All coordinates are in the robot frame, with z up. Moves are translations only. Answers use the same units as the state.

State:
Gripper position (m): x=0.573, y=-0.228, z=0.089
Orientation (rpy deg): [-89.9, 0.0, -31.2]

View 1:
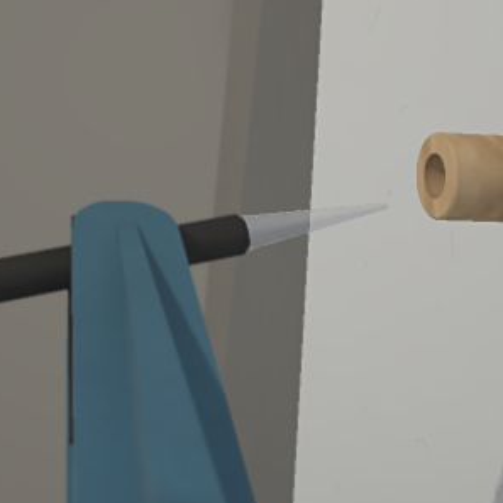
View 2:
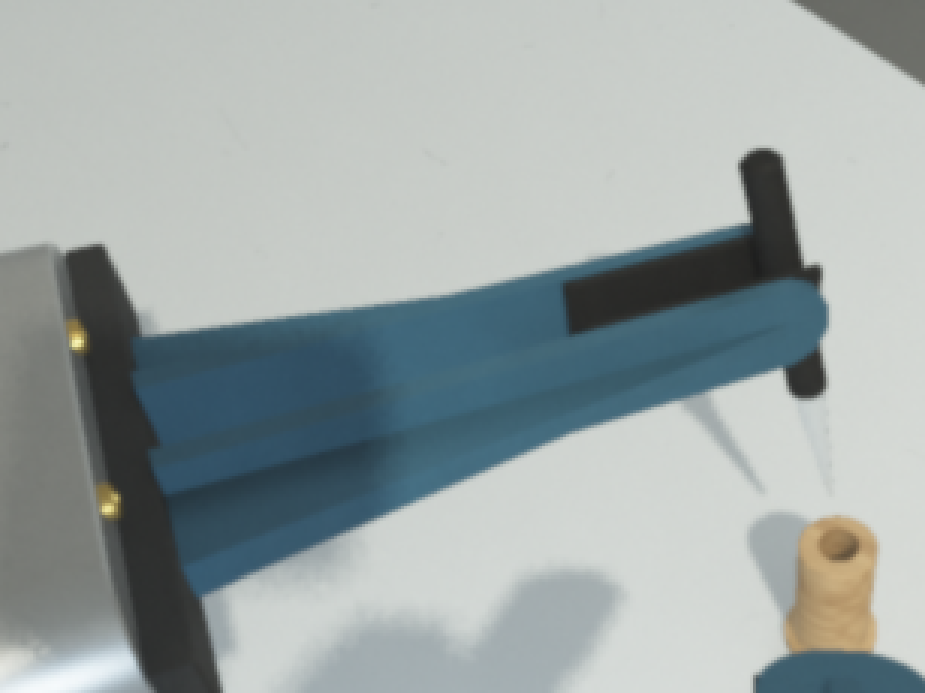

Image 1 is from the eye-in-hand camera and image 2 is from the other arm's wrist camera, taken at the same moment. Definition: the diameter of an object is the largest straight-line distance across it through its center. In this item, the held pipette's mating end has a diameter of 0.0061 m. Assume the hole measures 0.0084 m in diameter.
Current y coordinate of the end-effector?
-0.228 m
